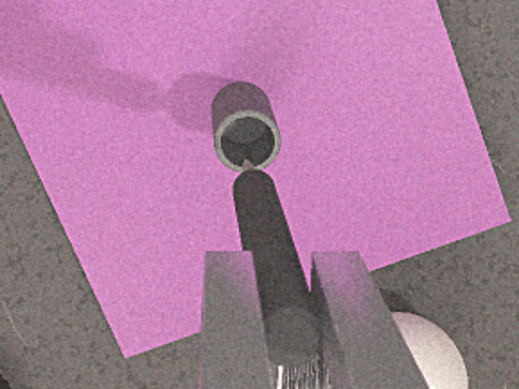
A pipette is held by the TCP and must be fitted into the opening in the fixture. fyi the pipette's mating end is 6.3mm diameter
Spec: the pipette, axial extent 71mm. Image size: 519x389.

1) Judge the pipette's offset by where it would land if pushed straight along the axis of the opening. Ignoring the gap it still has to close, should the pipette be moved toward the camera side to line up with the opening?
Yes
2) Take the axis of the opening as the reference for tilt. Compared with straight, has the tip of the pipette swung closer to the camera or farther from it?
farther
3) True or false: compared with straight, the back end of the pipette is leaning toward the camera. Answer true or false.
true
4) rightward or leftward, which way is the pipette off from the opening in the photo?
leftward
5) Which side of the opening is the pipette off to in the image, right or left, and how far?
Left, 1.1 mm
